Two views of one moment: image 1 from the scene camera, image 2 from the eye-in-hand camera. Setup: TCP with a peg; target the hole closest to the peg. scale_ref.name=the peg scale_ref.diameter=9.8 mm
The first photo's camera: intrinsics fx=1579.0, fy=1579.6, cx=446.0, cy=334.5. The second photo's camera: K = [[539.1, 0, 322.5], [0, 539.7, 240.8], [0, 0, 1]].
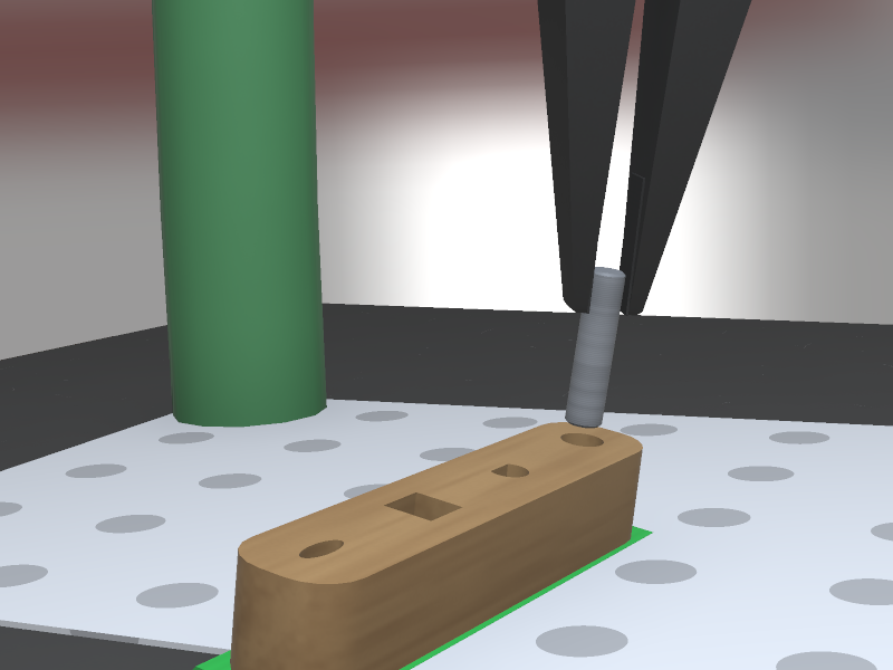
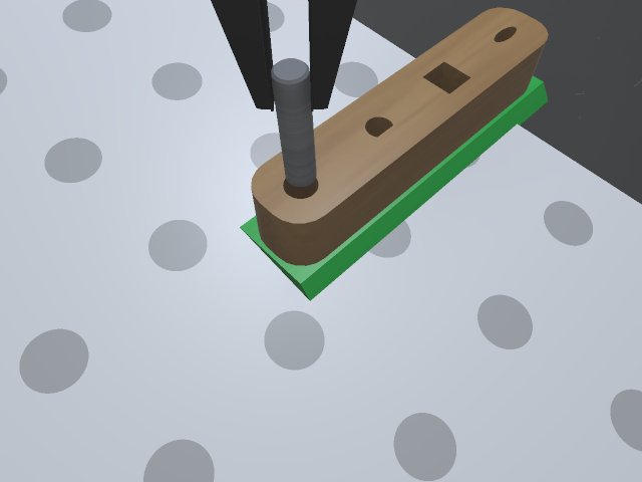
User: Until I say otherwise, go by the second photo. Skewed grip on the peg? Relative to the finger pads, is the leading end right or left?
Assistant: Right
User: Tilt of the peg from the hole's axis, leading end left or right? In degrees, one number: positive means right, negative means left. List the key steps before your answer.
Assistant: Leading end at (301, 176)
30 mm back along its center line: (293, 103)
If it were straight, that would be at (297, 103)
The difference has a component of 4.0 px left
At about 3.74 px/mm, that's 4.0 / 3.74 = 1.1 mm
Its rear end leans asin(1.1 / 30) = 2° that way, so its leading end points right
=> +2
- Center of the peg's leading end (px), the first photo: (582, 423)
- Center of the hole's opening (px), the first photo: (582, 439)
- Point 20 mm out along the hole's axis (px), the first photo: (591, 366)
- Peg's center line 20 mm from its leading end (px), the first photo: (594, 350)
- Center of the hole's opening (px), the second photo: (300, 184)
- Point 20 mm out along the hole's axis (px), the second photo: (298, 140)
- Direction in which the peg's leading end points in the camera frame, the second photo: [0.04, 0.55, 0.83]
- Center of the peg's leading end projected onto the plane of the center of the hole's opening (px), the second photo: (301, 185)
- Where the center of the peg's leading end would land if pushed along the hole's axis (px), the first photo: (580, 439)
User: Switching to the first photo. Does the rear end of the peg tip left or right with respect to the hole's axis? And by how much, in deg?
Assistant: 2° right
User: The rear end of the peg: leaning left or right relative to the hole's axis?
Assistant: Right
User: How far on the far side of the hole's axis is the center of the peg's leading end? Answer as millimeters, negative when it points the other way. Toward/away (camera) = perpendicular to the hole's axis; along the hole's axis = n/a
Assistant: +0.1
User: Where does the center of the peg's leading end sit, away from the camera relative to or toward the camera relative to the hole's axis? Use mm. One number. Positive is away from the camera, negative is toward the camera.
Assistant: +0.1
